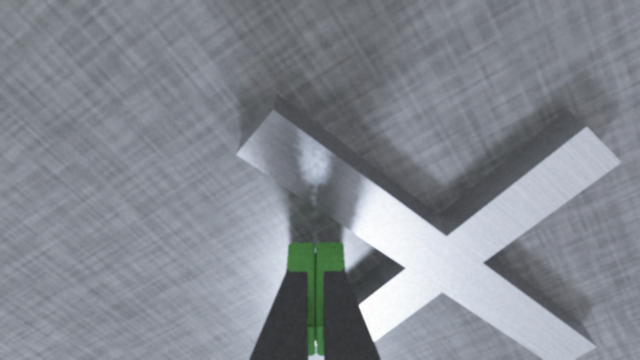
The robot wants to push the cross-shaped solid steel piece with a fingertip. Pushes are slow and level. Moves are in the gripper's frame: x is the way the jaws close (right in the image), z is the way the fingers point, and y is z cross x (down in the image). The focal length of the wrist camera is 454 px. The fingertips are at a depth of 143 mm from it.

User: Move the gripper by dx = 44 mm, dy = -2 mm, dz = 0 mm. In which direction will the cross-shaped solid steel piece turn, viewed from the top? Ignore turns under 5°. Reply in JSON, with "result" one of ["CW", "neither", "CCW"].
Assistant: {"result": "neither"}
